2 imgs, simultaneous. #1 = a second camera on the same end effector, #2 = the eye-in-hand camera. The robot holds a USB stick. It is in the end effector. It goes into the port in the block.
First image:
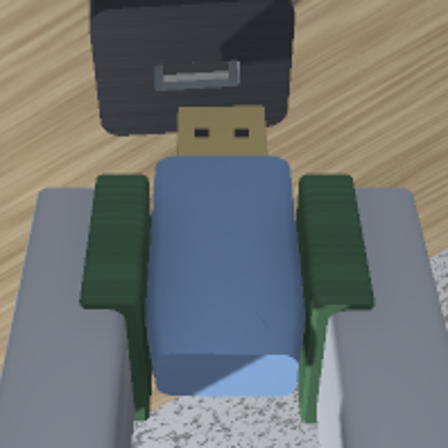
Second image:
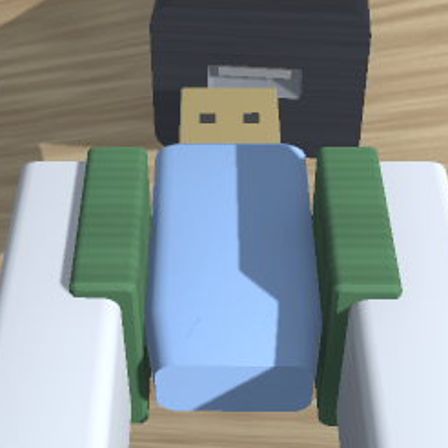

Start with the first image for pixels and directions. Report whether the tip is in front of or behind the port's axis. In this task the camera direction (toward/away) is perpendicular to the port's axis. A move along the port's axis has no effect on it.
Behind
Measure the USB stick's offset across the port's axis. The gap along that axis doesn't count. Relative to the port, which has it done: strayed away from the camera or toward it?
away
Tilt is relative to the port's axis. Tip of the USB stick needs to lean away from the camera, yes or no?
No
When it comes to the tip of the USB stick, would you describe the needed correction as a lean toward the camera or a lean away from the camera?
Toward
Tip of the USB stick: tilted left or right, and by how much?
Right by 4.6°
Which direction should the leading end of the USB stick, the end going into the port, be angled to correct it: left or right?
left
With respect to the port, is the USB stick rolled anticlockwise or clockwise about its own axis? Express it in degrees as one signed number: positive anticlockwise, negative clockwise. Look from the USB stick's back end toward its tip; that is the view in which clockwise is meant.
0.0
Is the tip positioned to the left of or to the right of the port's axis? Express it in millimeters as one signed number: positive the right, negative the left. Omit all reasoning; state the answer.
3
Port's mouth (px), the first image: (196, 75)
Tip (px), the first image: (221, 117)
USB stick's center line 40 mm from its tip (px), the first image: (225, 370)
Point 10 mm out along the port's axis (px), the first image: (202, 125)
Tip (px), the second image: (228, 99)
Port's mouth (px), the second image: (254, 81)
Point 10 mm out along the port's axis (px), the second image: (250, 130)
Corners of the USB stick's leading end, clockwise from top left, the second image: (181, 86), (276, 86), (275, 112), (182, 112)
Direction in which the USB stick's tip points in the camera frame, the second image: [0.03, -0.62, 0.78]
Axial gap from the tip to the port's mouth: 7 mm
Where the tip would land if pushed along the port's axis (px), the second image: (232, 68)
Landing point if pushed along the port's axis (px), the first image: (216, 85)
